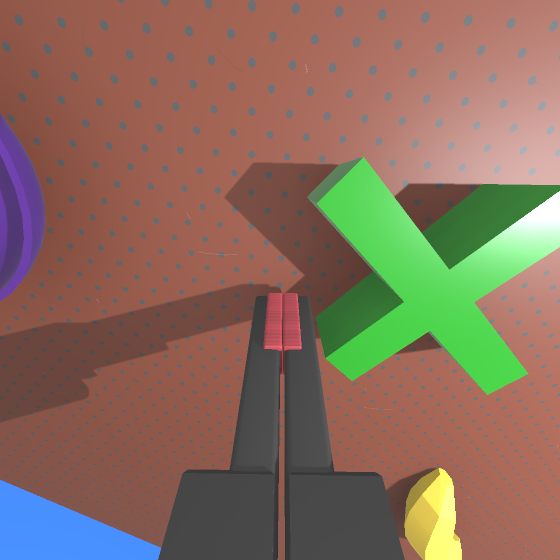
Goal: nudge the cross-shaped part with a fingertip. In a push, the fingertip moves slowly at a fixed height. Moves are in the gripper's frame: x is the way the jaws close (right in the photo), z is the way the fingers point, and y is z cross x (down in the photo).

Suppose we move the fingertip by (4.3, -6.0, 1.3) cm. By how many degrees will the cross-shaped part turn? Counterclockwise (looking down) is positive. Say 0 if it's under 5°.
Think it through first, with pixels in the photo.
The push goes from (282, 307) to (390, 175).
In the photo, it goes mostly up.
The center of mass is at (416, 284). Projected to the push's height, it's at (409, 279).
The push's line passes left of the center of mass.
Pushing up, left of the center of mass, turns it clockwise.
Answer: -34
